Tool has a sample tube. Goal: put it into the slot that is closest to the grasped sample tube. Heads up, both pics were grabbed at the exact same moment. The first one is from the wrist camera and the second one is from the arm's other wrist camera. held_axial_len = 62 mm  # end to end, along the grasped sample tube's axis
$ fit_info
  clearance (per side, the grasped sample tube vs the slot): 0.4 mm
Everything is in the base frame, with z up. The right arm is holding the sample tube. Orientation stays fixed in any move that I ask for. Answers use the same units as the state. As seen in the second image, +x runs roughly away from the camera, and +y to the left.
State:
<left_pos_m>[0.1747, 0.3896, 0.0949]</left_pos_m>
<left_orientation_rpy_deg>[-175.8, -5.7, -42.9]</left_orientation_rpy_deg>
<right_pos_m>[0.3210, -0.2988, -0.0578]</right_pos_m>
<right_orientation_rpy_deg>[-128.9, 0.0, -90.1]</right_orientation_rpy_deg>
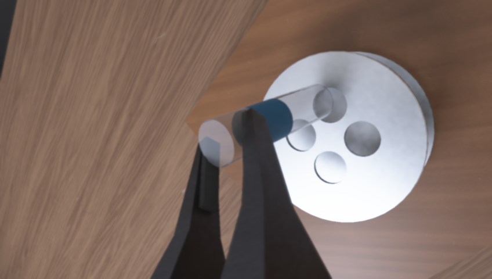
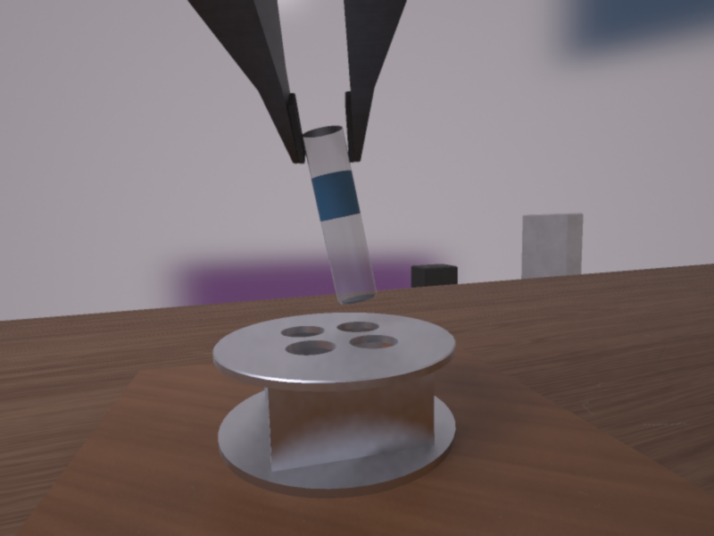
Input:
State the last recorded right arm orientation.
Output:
[-128.9, 0.0, -90.1]
